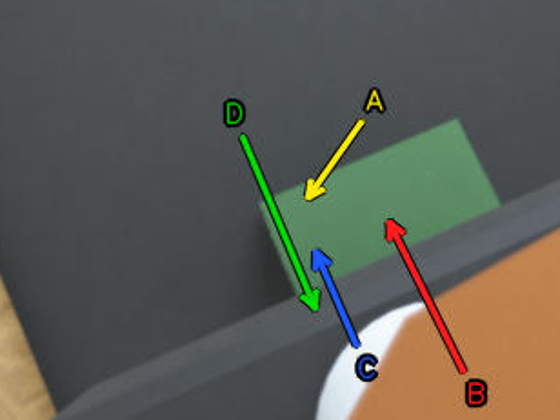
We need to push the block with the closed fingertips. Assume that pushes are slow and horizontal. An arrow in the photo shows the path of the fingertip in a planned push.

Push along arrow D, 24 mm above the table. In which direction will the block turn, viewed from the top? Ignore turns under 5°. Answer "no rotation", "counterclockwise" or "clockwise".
counterclockwise
